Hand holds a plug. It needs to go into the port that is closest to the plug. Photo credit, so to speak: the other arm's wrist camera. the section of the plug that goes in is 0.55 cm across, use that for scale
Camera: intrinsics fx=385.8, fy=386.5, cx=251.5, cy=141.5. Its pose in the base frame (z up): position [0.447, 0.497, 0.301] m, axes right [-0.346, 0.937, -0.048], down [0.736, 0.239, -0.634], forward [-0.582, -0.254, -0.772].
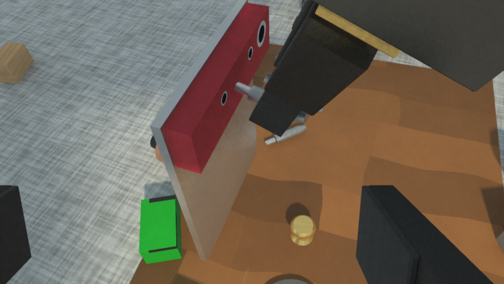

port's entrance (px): [224, 98]
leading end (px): [236, 85]
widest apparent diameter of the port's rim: 11 px
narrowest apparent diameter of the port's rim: 4 px
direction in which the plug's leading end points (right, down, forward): [-0.82, -0.43, 0.39]
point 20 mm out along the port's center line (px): [257, 106]
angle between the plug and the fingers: 68°
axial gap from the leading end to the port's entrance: 0.4 cm
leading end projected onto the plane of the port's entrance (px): [229, 84]
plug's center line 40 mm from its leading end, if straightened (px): [305, 100]

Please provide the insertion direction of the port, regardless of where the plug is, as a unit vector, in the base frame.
[0.00, -1.00, 0.00]

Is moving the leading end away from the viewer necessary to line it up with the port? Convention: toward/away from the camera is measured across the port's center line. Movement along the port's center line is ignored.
no

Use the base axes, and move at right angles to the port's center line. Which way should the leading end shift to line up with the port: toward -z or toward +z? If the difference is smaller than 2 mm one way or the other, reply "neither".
-z

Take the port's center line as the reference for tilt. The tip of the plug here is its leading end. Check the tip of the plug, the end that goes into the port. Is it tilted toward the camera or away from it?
Away from it

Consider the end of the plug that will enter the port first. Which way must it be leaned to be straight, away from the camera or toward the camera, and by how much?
Toward the camera, 10°

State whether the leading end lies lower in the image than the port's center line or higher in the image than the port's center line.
higher

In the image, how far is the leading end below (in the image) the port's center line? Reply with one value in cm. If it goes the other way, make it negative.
-0.8

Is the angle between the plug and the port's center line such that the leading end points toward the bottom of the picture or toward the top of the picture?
up

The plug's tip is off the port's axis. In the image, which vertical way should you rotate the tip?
Down

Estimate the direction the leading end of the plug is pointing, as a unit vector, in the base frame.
[-0.25, -0.97, 0.01]

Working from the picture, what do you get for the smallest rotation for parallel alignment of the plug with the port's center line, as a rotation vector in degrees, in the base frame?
[1, 0, 15]
